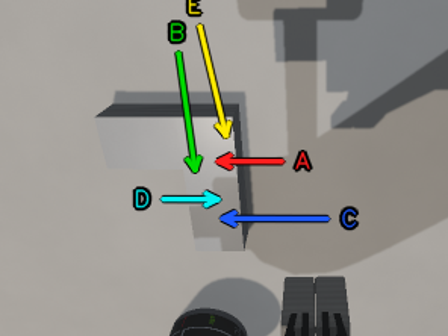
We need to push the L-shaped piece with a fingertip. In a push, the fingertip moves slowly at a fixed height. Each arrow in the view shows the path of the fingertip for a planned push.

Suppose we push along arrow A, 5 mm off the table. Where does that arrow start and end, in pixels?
From (282, 161) to (218, 161)

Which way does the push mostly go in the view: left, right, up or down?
left

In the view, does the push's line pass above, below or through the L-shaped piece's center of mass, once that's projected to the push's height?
Through it

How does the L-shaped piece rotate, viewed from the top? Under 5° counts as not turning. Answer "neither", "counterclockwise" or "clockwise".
neither
